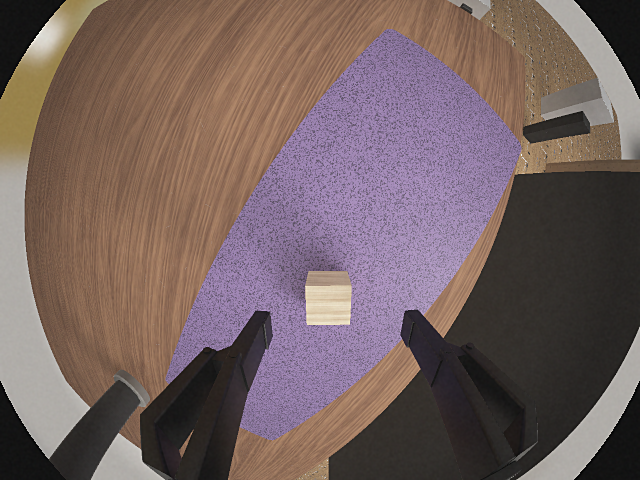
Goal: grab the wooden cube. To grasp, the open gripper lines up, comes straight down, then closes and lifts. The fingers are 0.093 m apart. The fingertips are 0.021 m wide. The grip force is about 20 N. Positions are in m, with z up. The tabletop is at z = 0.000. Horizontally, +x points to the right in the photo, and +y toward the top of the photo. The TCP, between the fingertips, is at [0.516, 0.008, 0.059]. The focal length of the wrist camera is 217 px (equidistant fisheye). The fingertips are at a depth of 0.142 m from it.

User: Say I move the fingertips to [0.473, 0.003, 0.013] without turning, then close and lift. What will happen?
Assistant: A finger hits the wooden cube on the way in.

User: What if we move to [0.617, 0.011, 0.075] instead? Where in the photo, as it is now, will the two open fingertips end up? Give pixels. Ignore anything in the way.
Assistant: [420, 330] and [512, 312]

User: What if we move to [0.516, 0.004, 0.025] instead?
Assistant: [280, 306] and [389, 306]

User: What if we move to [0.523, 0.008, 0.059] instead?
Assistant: [280, 324] and [410, 322]

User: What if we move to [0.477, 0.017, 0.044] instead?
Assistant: [227, 300] and [346, 305]

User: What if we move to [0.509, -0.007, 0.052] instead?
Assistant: [266, 334] and [387, 334]

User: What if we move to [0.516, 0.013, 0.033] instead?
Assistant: [278, 302] and [393, 301]
